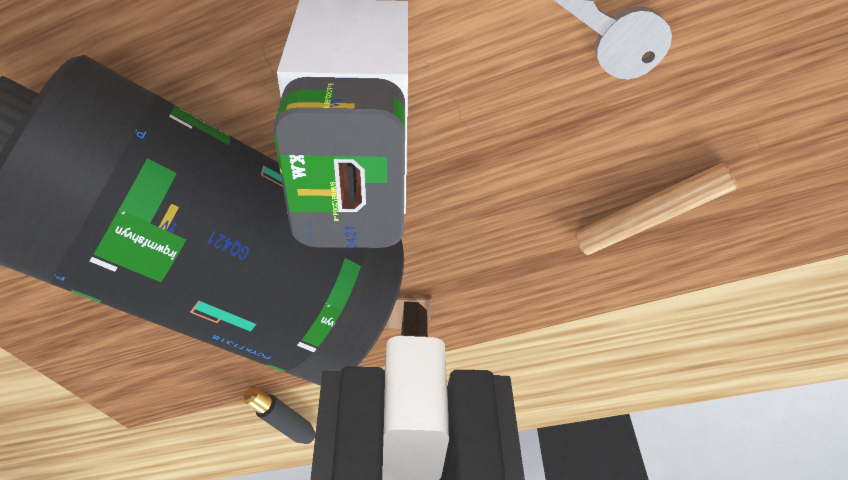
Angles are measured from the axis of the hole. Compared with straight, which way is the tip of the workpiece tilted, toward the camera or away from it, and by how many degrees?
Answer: Away from the camera, 4.7°

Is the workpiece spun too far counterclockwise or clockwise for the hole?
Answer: Clockwise

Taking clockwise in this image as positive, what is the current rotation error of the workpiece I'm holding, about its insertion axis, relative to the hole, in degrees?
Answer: +3.0°

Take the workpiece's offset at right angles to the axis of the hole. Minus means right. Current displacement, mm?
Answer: -14.9 mm

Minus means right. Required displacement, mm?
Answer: 14.9 mm
